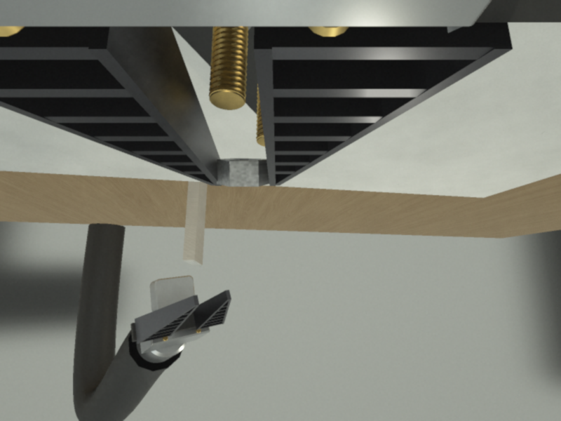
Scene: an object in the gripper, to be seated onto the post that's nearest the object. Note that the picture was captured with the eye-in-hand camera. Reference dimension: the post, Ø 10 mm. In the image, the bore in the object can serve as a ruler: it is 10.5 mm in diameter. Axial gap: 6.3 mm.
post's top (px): (270, 142)
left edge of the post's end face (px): (256, 141)
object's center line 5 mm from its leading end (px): (243, 173)
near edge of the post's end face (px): (271, 136)
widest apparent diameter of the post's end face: 28 px
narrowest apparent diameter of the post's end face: 12 px
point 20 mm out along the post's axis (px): (269, 197)
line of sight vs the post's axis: 65.8°
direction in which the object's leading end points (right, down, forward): [0.01, -0.98, -0.19]
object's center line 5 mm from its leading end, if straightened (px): (242, 173)
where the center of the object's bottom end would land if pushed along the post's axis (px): (244, 142)

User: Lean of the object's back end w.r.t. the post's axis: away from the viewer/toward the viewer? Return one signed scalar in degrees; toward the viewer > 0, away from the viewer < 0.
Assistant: -23.3

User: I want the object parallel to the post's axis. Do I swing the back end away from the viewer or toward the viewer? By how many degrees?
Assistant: toward, 23.3°

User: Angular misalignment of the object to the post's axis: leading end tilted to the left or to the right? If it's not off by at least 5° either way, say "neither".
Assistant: neither
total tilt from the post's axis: 23.4°
